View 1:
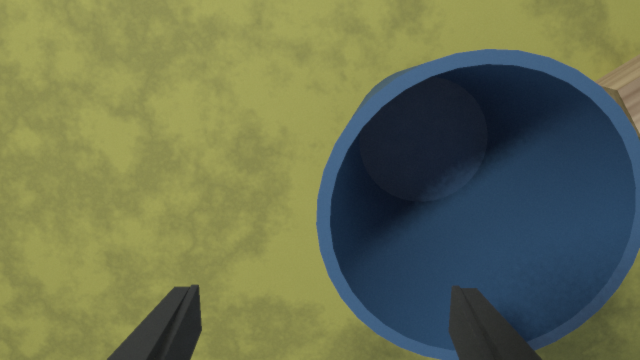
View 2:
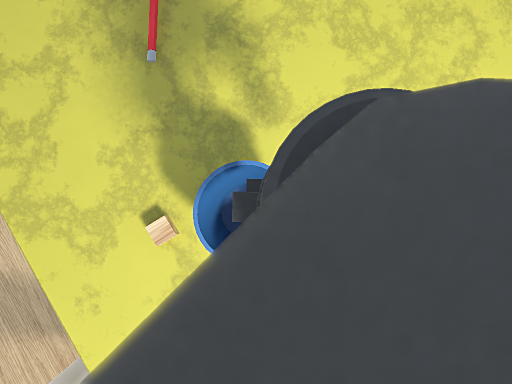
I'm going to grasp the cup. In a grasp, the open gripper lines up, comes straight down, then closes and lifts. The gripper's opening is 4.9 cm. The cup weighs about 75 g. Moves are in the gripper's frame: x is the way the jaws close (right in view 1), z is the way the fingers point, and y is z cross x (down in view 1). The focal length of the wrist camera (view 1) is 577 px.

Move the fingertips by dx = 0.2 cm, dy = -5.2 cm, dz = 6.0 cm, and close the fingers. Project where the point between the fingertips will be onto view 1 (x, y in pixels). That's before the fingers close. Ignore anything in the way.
[332, 28]

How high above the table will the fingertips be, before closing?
7.1 cm

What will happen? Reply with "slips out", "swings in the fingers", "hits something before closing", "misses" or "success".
hits something before closing

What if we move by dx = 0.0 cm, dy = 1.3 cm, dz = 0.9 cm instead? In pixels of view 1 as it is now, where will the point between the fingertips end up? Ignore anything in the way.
[324, 340]

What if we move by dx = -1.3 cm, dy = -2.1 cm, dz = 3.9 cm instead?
[273, 158]

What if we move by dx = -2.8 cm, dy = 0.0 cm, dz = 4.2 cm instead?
[218, 229]

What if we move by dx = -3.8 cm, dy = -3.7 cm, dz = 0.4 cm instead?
[121, 120]

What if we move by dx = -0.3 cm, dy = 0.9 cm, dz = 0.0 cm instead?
[311, 349]

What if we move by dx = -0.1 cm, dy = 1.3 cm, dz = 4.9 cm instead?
[322, 264]
